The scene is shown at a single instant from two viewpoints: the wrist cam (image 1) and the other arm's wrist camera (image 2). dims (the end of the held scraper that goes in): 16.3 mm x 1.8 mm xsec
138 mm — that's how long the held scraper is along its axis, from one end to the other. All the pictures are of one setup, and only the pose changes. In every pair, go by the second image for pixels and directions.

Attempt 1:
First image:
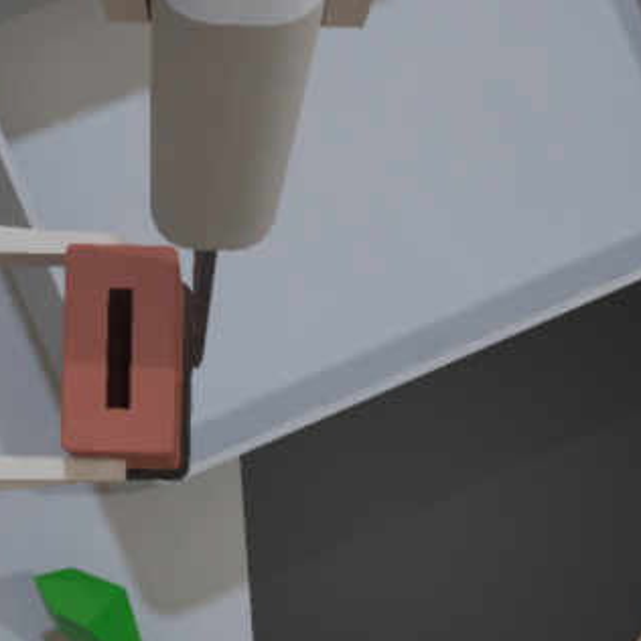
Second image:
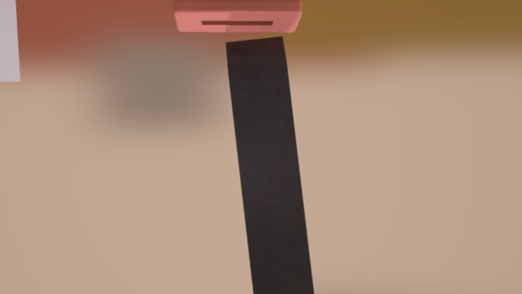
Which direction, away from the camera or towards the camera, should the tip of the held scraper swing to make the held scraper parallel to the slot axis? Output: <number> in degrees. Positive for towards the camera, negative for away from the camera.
-2
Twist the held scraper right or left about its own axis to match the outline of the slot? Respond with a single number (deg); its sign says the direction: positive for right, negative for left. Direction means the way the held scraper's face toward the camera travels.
0
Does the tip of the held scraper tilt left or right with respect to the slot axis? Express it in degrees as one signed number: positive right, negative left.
-6
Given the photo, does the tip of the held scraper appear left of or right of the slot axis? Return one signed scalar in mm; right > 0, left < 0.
4.5
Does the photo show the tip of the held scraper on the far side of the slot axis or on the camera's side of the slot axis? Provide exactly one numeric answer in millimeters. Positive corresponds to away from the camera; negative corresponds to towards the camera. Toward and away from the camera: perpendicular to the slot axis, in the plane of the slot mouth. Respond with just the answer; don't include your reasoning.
11.7
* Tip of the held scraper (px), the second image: (254, 39)
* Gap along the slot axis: 1.1 mm

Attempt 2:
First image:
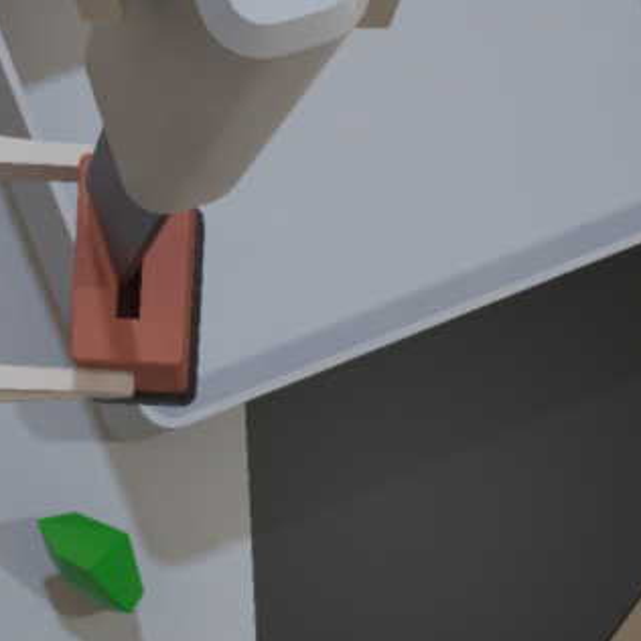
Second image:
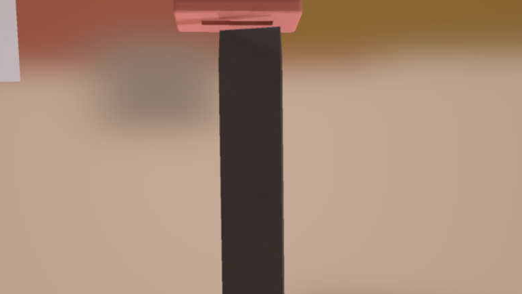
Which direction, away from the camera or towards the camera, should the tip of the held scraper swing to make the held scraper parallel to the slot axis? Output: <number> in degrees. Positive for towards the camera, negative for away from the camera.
-9
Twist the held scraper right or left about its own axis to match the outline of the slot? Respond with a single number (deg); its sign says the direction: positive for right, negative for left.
21
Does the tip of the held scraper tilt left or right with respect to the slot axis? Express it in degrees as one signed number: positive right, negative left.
-1
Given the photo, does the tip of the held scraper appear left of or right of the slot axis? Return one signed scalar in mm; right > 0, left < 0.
3.1
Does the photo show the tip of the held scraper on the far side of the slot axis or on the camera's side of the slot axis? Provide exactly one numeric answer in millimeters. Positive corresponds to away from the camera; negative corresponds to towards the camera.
-3.8
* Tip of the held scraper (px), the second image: (249, 28)
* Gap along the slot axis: 2.6 mm

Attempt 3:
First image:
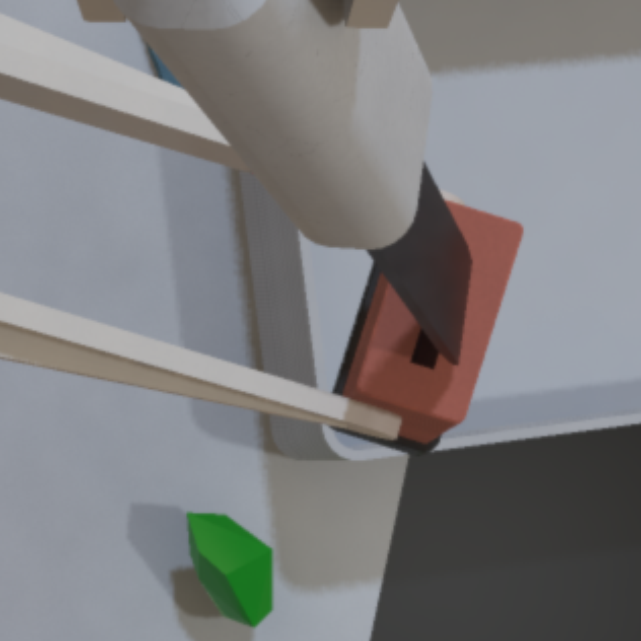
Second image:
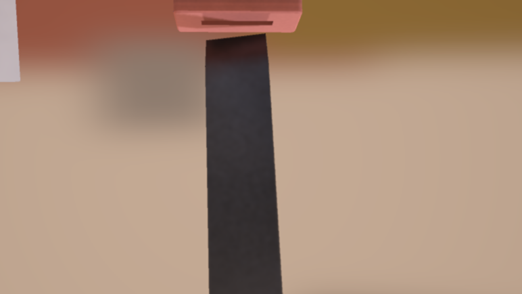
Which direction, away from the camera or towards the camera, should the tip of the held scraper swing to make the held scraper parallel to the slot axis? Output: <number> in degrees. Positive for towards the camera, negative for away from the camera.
17
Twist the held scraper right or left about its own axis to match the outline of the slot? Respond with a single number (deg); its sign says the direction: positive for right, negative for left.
10
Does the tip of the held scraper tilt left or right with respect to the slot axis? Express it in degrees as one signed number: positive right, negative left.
-2
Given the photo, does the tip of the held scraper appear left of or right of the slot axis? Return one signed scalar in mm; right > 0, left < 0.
-0.3
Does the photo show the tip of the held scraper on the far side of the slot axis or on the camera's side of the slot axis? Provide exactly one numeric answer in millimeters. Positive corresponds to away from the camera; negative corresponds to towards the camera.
3.2
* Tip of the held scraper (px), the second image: (235, 37)
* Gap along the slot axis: 2.9 mm

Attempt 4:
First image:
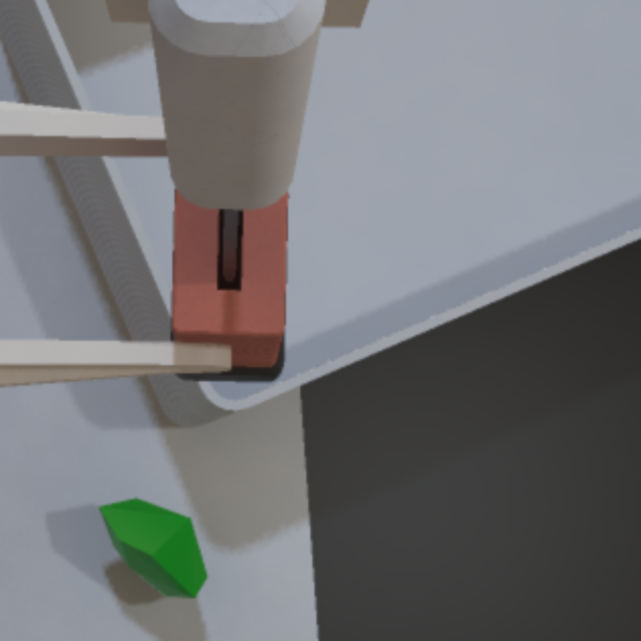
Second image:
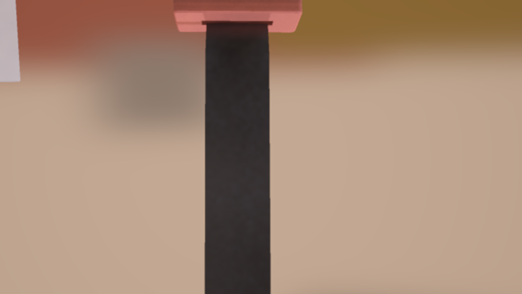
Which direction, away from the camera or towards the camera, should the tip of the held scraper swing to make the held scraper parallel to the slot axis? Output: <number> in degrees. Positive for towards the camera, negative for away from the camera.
0
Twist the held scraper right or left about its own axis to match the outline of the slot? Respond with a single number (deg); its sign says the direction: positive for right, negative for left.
0
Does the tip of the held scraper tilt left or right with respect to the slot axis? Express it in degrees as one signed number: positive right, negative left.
0
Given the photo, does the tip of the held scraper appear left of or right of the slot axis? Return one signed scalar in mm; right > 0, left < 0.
0.0
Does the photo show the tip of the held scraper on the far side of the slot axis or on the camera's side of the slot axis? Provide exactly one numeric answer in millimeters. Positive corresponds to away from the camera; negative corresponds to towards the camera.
0.0
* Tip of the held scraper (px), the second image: (237, 23)
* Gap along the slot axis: 0.1 mm
